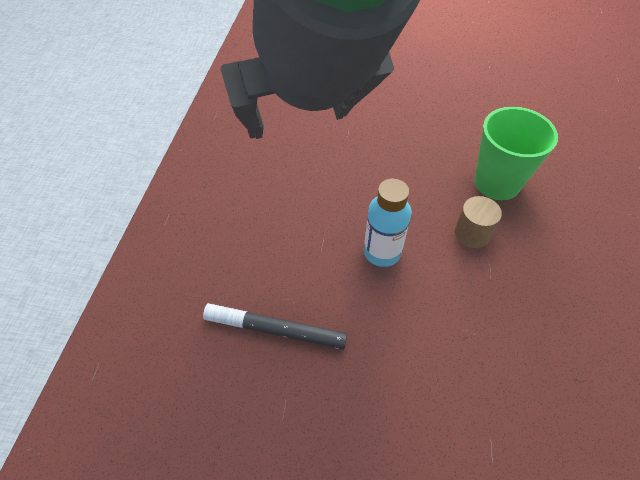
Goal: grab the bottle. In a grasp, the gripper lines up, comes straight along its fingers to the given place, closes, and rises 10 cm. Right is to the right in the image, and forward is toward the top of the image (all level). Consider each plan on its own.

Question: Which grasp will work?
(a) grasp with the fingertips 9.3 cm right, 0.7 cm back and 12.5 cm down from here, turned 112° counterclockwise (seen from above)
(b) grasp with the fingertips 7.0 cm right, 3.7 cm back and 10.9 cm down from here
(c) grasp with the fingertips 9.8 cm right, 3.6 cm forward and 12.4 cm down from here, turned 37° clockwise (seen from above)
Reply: (a)

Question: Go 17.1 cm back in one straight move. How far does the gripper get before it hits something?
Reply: All the way

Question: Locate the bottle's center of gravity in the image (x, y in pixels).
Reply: [387, 226]

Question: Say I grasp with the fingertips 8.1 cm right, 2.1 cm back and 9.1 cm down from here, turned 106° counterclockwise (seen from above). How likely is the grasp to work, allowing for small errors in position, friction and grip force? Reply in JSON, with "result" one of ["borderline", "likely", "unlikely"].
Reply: {"result": "likely"}

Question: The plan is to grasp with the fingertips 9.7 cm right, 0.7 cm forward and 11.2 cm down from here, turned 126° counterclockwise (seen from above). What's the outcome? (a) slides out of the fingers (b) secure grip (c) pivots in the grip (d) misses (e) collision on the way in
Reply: a

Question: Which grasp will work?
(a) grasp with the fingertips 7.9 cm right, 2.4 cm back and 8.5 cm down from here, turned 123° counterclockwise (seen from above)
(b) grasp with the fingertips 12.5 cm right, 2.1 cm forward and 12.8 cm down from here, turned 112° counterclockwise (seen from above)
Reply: (a)

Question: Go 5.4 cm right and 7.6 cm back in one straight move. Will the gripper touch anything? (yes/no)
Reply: no

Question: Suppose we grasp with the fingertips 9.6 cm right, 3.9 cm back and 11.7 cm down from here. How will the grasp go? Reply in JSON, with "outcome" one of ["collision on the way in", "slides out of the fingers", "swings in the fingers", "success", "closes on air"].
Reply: {"outcome": "slides out of the fingers"}

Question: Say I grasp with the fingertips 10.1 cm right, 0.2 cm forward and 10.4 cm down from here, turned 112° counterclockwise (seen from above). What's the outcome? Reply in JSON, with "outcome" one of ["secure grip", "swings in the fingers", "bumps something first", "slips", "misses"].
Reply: {"outcome": "slips"}

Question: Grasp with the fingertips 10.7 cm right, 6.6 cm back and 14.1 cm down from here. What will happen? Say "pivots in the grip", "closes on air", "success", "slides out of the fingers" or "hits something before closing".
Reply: closes on air

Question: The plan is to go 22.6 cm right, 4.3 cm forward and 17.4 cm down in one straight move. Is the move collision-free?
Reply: No.

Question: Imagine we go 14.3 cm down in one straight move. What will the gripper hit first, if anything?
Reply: Nothing
